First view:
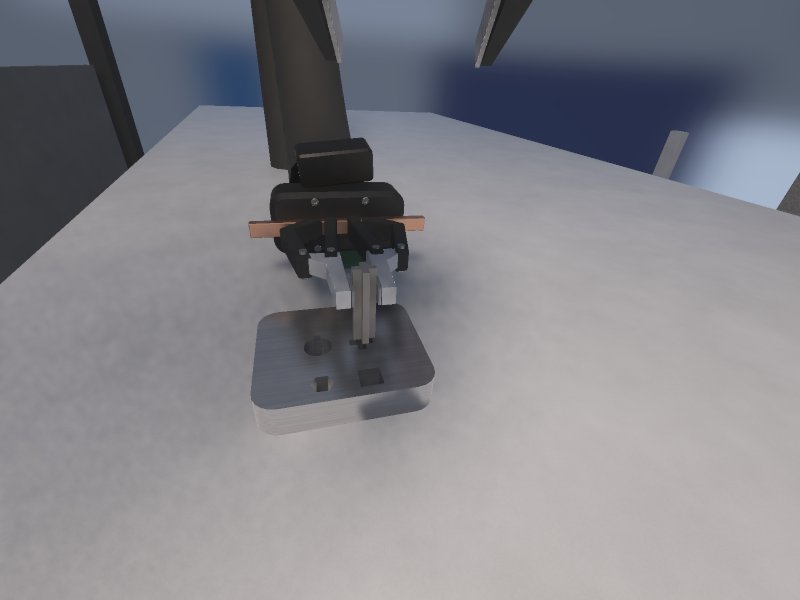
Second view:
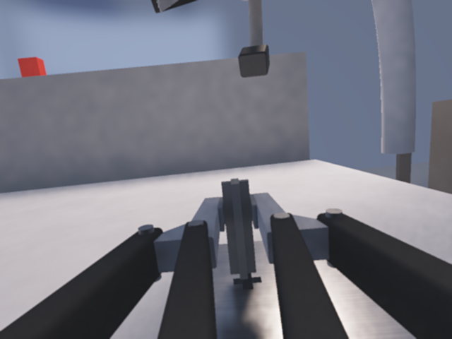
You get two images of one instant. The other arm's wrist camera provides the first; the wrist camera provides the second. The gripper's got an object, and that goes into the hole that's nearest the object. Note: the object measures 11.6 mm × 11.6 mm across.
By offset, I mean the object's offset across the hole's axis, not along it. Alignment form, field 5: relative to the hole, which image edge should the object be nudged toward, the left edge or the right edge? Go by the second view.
Right edge

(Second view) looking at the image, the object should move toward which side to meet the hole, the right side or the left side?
the right side

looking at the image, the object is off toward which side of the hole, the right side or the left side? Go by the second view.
the left side
